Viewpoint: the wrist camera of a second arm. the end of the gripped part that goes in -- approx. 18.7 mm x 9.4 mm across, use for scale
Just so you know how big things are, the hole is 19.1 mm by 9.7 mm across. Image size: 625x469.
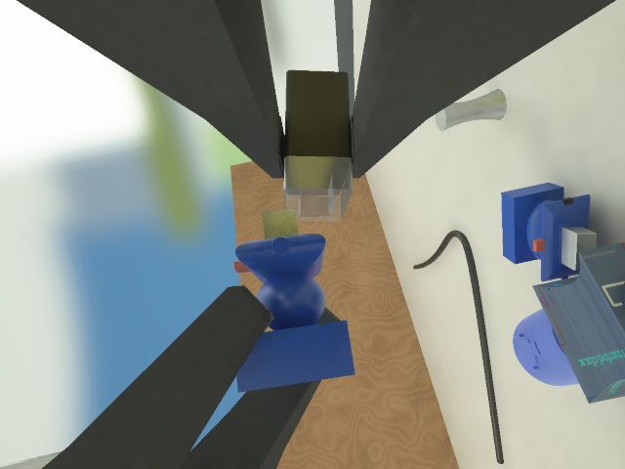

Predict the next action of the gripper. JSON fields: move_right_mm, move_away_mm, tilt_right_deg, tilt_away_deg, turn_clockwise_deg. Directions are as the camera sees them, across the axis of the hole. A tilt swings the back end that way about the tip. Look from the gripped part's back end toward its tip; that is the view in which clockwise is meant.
{"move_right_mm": 10.9, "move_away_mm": 3.4, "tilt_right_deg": -8, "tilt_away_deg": -1, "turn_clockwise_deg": 3}
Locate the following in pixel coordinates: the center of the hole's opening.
(315, 207)
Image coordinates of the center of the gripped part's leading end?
(280, 217)
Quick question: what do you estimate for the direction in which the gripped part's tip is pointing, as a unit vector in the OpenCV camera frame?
[-0.14, -0.96, 0.26]
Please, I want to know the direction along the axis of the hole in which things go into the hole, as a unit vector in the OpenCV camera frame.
[-0.01, -0.96, 0.29]
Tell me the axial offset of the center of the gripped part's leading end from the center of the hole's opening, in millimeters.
4.9
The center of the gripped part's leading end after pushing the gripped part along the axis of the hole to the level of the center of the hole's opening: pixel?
(281, 202)
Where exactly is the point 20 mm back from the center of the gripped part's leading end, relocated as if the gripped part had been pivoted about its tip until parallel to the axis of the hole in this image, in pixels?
(279, 282)
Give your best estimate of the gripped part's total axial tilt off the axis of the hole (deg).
8
